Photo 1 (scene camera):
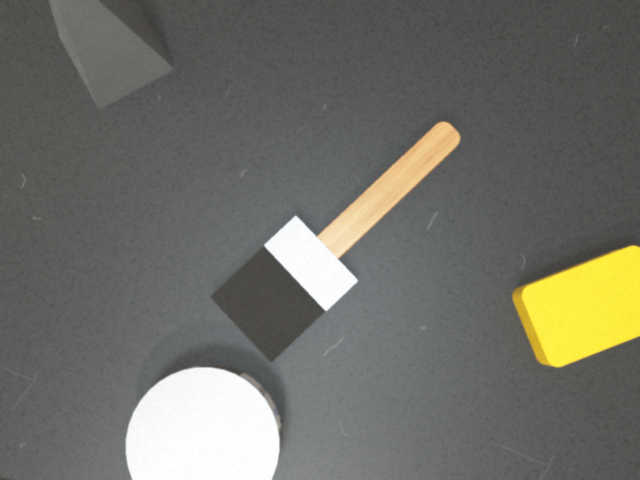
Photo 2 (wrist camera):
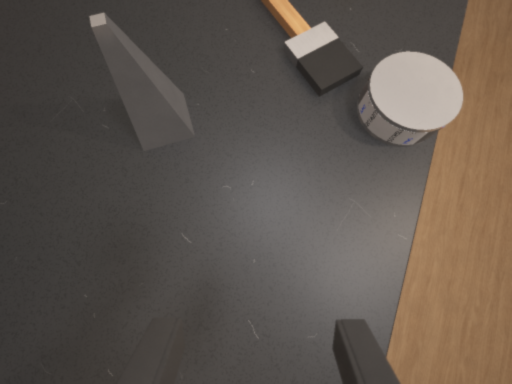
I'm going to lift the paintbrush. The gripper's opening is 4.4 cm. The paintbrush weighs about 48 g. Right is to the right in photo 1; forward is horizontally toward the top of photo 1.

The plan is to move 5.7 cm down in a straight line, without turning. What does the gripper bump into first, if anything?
Nothing
